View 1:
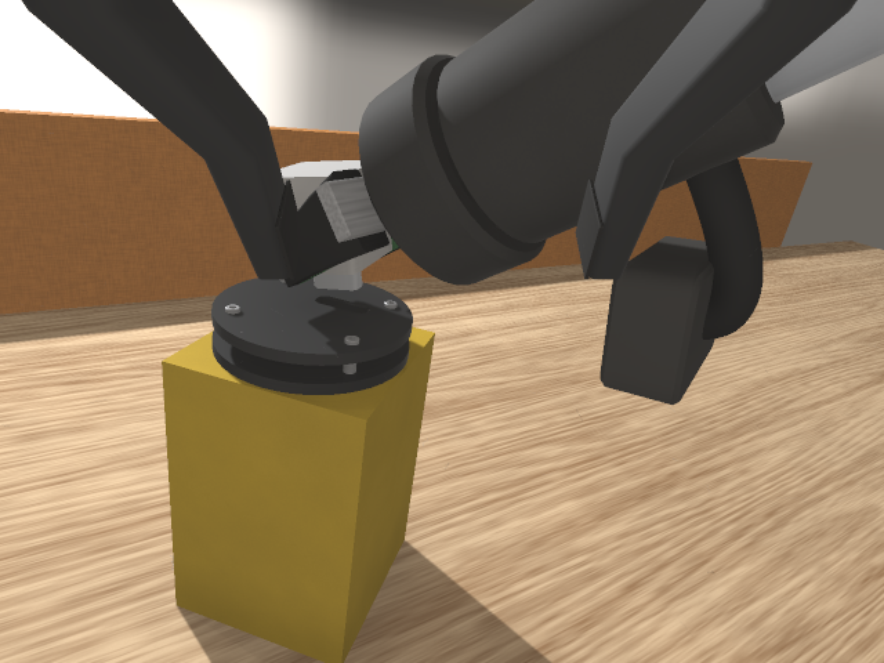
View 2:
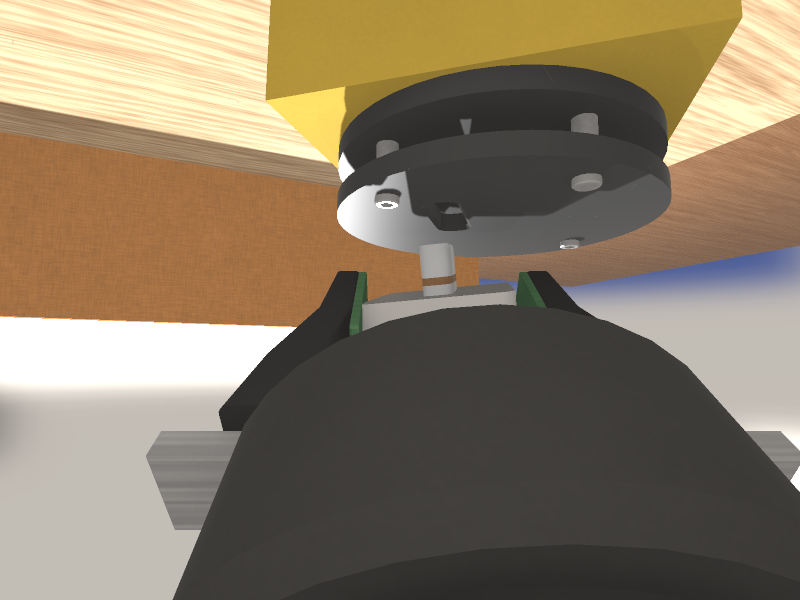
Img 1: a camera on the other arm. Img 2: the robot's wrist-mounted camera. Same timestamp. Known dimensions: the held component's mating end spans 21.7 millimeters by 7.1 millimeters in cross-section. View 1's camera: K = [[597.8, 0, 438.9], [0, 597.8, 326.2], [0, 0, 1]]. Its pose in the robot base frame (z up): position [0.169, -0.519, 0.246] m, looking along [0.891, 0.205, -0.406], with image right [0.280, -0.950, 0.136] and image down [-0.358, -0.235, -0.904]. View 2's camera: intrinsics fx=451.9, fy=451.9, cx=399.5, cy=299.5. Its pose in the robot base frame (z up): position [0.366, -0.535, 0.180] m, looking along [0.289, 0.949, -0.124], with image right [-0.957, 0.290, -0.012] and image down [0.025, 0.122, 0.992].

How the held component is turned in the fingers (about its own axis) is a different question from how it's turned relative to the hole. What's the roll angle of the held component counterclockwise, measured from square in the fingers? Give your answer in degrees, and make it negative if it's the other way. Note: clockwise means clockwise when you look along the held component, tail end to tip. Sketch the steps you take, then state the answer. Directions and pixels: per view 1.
Across its tip, its midline runs from (318, 285) to (359, 287)
Square in the fingers, that would run from (321, 283) to (357, 289)
So it's rolled about 11° counterclockwise
Answer: 11
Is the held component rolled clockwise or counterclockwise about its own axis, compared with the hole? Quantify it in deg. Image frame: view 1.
Clockwise, 5°
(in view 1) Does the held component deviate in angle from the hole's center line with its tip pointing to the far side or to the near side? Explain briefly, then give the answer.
If it were straight, the held component would be seen about 69° from end-on
It's seen about 71° from end-on
Its tail end leans 71 - 69 = 2° to the far side, so its tip points to the near side
Answer: Near side
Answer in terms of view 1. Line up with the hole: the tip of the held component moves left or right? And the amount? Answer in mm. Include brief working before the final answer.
Tip at (338, 286), hole at (342, 304)
Gap along the axis ≈ 5.9 mm
Pushed straight in, it lands at (337, 299)
Its miss has a component of 5.1 px left
Scale that way ≈ 2.37 px/mm
Offset = 5.1 / 2.37 = 2.2 mm
Answer: Right, 2.2 mm
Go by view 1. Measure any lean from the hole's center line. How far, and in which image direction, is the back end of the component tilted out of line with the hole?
13° to the left
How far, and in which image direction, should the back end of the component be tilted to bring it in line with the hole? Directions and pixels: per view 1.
13° to the right
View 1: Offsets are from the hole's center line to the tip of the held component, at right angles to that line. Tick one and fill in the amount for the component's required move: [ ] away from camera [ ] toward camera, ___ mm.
Toward camera, 5.0 mm
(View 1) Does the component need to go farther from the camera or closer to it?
Closer to the camera, by 5.0 mm.
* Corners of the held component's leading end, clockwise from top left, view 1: (314, 288), (322, 282), (363, 285), (356, 290)
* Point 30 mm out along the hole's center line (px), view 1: (347, 236)
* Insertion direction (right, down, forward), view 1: [-0.14, 0.90, 0.41]
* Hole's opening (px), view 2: (448, 218)
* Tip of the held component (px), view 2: (437, 245)
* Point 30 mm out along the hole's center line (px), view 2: (448, 337)
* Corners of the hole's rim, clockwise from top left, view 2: (423, 205), (454, 202), (468, 228), (442, 230)
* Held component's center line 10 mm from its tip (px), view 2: (440, 283)
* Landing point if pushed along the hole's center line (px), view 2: (437, 223)
